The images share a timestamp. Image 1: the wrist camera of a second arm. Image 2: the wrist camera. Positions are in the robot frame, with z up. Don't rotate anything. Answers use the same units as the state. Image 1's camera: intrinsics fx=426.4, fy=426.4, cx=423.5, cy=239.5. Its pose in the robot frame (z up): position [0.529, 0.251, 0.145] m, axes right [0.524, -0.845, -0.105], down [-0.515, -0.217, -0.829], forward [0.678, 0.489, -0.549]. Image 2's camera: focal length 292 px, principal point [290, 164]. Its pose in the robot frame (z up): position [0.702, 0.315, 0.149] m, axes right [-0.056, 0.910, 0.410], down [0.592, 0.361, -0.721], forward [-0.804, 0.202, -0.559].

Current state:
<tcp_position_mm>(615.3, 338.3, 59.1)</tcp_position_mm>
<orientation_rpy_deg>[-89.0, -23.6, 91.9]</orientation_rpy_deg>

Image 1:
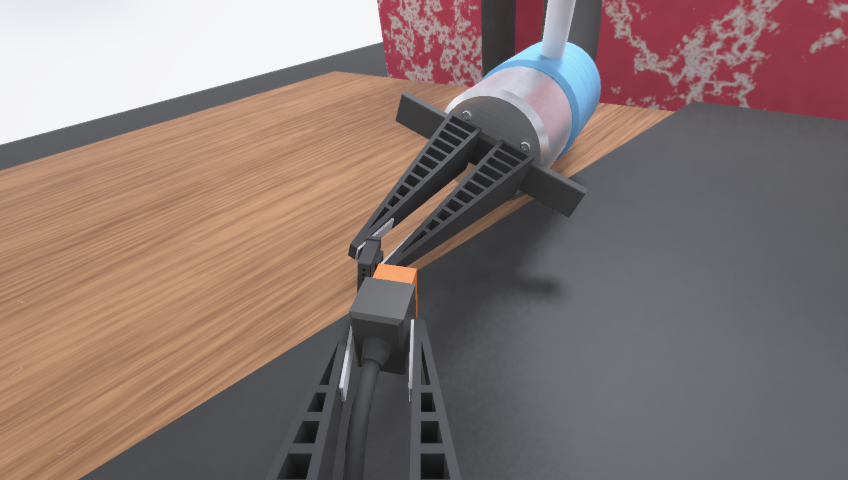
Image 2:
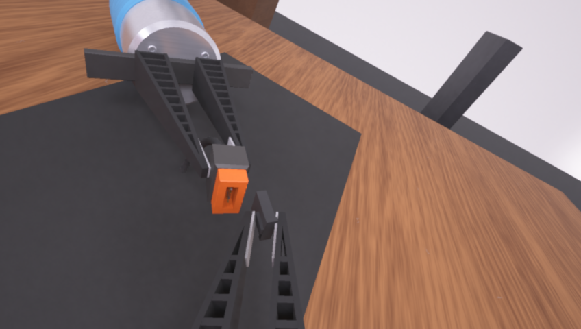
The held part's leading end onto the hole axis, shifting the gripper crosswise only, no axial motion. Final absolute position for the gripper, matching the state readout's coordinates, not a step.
(619.4, 326.8, 56.8)
